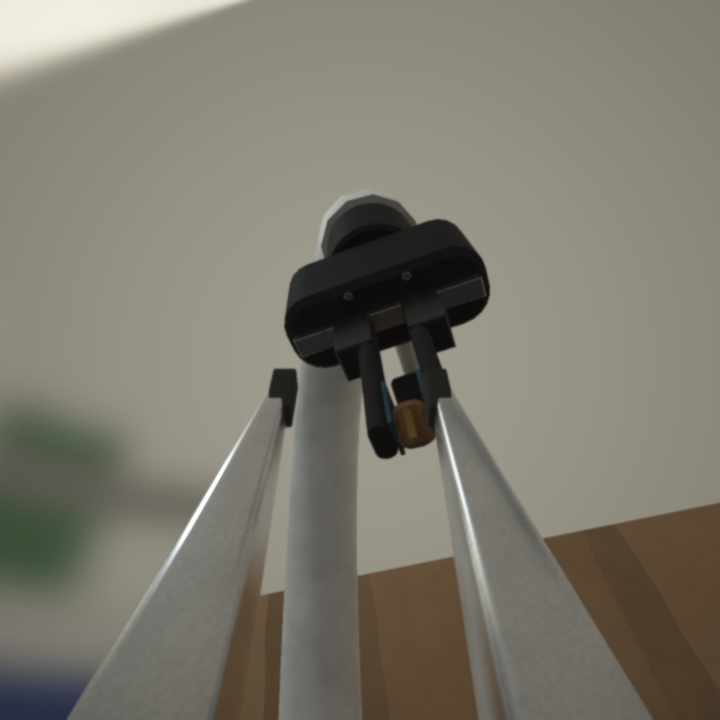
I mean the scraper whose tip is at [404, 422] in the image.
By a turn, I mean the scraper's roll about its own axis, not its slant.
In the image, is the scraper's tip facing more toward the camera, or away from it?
toward

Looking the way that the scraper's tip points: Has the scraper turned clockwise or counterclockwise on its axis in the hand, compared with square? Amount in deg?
counterclockwise, 4°

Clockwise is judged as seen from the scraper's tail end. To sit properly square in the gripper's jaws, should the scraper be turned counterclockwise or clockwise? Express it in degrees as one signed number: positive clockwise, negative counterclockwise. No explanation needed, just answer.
4

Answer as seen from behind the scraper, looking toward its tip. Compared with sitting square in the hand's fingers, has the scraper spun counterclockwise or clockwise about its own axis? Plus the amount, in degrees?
counterclockwise, 4°
